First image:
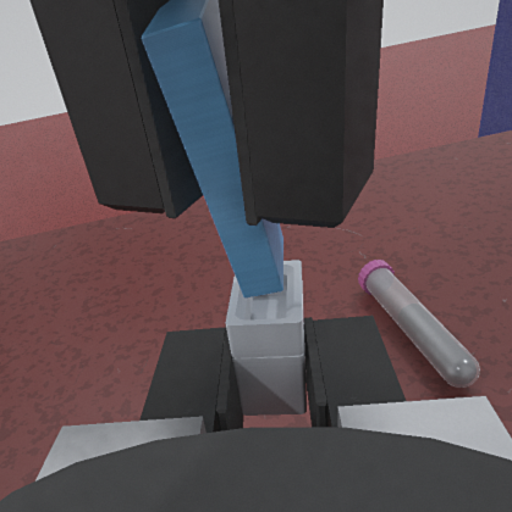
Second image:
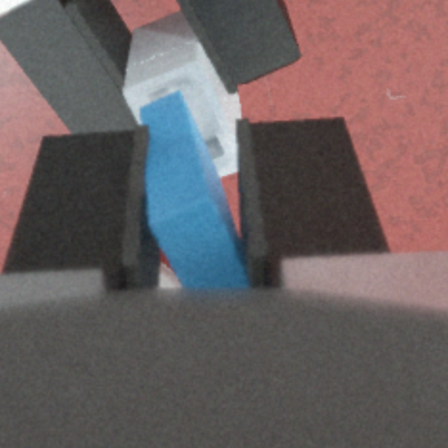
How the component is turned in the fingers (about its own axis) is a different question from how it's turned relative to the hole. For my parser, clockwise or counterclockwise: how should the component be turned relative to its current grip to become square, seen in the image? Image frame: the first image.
clockwise
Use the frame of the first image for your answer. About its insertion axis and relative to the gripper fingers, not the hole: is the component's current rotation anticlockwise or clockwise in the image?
anticlockwise
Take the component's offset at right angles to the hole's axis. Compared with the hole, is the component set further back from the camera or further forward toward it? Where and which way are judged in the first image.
Further forward
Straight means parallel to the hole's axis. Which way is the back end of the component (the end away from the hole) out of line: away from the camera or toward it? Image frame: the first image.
Toward it
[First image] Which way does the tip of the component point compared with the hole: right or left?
Right
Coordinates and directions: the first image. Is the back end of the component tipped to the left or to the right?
left
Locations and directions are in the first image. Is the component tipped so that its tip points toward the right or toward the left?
Its tip points toward the right.
